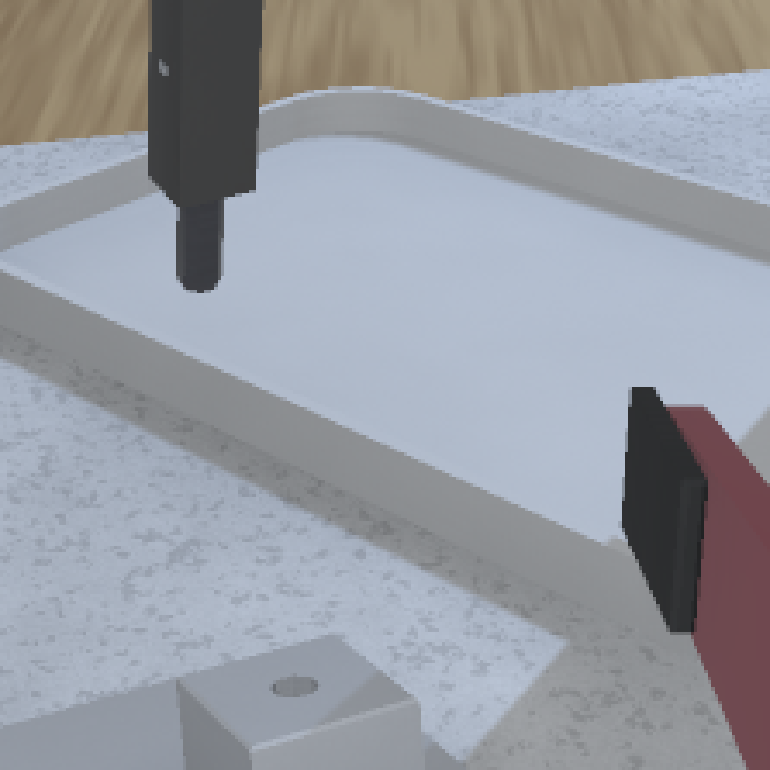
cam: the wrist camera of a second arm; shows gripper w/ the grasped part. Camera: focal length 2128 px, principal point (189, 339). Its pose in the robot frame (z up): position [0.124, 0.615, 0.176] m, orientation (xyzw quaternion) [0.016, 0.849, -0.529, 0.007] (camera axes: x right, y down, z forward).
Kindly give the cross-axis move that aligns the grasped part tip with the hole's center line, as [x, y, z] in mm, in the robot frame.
[-5.6, -2.0, 0.1]

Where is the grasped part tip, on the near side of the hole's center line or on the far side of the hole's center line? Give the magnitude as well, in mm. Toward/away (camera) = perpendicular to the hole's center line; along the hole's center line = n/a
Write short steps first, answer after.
Tip at (199, 282), hole at (294, 686)
Gap along the axis ≈ 44.1 mm
Pushed straight in, it lands at (240, 700)
Its miss has a component of 8.9 px to the near side
Scale that way ≈ 4.51 px/mm
Offset = 8.9 / 4.51 = 2.0 mm
Answer: Near side, 2.0 mm

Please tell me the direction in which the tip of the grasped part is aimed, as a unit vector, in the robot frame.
[0.04, -0.17, -0.99]

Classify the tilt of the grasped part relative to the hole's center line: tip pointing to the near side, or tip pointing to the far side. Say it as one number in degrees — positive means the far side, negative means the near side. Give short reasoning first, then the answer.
If it were straight, the grasped part would be seen about 74° from end-on
It's seen about 56° from end-on
Its tail end leans 74 - 56 = 18° to the near side, so its tip points to the far side
Answer: 18

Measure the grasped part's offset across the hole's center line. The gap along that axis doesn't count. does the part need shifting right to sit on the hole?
yes

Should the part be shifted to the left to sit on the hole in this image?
No

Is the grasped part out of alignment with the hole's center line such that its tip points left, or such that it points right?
Left

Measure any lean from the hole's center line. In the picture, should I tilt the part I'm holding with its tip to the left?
No

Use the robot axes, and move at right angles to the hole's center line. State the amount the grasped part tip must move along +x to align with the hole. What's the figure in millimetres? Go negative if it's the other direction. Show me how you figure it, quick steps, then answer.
Move right ≈ 5.6 mm, along [-1.00, 0.00, 0.07]
Move to the far side ≈ 2.0 mm, along [-0.01, -0.99, -0.16]
x: 5.6 × -1.0 + 2.0 × -0.01 = -5.6 mm
Answer: -5.6
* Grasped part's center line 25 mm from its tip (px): (205, 47)
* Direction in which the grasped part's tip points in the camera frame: [-0.02, 0.81, 0.58]
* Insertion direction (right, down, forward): [0.10, 0.95, 0.30]
